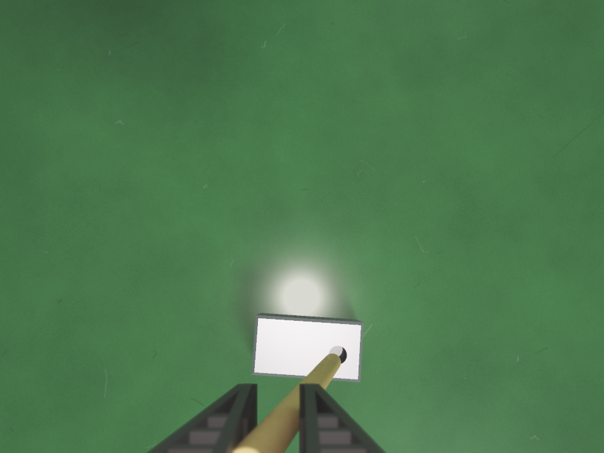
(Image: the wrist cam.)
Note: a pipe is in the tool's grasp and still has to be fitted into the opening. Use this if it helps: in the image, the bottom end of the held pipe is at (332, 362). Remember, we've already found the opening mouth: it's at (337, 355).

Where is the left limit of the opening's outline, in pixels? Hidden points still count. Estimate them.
(328, 355)

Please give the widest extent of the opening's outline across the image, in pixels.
19 px

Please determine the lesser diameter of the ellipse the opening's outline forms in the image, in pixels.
18 px

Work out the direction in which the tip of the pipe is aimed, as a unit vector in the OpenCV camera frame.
[0.14, 0.12, 0.98]

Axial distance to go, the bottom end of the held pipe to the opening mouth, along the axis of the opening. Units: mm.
Hard to tell when looking along the axis: probably 13 to 38 mm. A look from the side would settle it.

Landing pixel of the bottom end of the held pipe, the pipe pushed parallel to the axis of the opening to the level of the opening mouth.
(329, 355)

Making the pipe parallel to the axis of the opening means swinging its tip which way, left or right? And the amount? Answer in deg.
Left, 8°

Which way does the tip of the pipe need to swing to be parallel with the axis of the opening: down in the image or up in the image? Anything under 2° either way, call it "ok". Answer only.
ok
